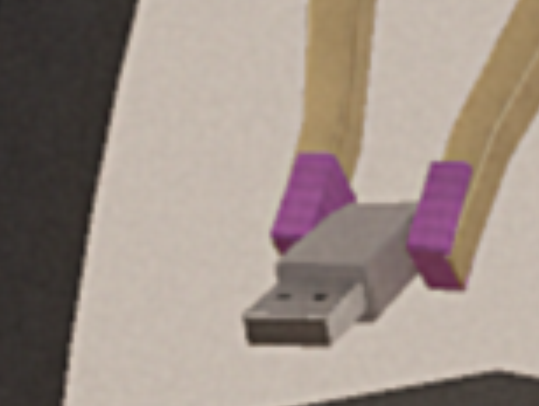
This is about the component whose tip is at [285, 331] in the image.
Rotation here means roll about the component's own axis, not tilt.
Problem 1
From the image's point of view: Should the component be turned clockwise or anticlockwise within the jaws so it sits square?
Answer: clockwise

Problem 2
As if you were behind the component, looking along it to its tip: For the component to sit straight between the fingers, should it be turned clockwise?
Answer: no
